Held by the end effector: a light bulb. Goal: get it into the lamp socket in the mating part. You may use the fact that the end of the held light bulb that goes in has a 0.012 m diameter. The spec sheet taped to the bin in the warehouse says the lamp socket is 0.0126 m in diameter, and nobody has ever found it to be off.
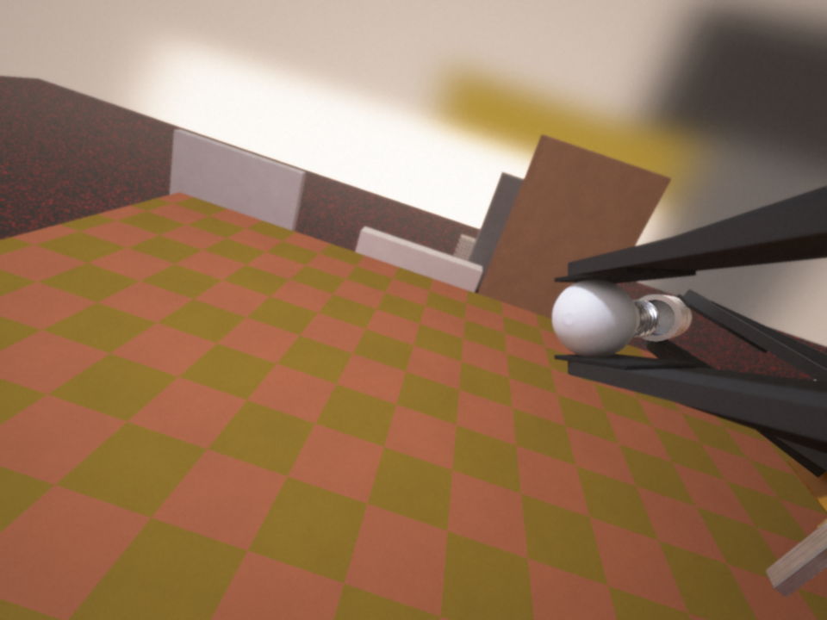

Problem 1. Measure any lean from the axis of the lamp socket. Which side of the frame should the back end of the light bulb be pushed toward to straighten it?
Right

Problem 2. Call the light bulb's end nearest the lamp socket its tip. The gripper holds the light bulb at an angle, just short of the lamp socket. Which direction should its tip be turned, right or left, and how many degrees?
Left, 17 degrees
